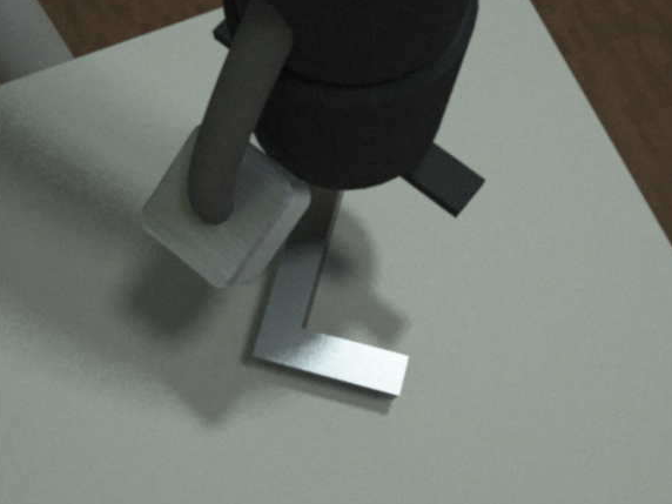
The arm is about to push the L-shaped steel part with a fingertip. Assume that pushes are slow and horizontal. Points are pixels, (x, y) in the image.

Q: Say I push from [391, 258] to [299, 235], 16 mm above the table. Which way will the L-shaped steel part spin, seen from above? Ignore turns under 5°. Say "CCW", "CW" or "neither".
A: CCW
